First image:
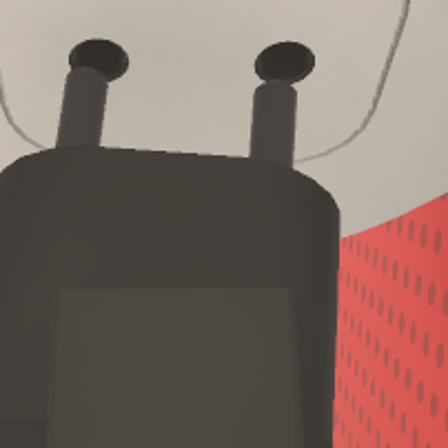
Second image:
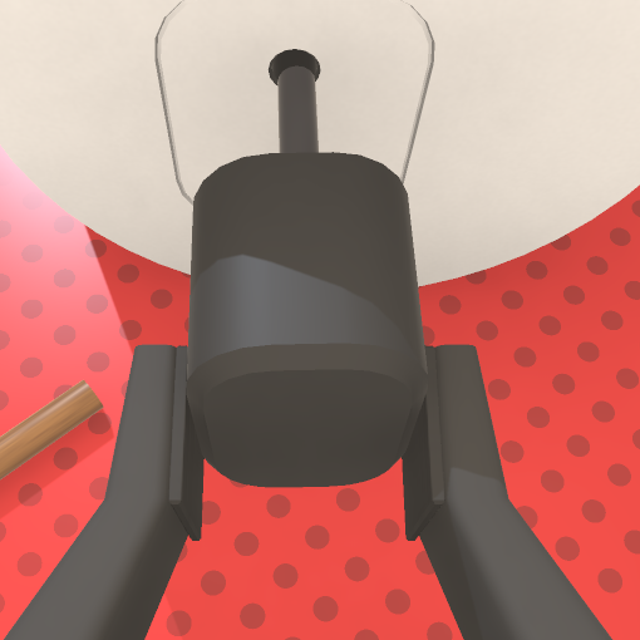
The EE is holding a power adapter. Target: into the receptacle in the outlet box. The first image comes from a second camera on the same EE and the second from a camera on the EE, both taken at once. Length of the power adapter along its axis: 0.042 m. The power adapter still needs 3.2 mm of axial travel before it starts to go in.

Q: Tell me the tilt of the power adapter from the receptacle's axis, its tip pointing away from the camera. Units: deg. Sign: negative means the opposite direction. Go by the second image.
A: 5

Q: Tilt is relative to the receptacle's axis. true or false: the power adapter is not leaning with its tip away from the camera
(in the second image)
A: false

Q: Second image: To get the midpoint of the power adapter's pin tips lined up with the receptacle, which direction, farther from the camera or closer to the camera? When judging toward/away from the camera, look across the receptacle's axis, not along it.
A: Farther

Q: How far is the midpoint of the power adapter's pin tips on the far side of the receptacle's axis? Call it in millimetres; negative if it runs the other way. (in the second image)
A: -1.1

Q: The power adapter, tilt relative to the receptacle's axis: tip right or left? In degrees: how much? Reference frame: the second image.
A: Left, 1°

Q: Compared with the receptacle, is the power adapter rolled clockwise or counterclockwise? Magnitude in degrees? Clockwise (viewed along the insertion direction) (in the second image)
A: Counterclockwise, 1°
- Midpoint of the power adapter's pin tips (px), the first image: (181, 85)
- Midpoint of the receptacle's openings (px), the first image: (191, 62)
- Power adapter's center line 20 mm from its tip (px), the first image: (163, 256)
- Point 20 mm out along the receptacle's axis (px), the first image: (193, 232)
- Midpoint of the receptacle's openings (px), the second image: (292, 128)
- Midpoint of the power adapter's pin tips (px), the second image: (295, 142)
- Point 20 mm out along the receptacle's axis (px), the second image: (292, 260)
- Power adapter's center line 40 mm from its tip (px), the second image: (305, 423)
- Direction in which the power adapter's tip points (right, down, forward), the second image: [-0.02, -0.91, 0.41]
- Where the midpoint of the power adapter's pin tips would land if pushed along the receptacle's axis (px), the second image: (295, 122)
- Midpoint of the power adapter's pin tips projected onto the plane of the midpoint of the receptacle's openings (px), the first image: (181, 59)
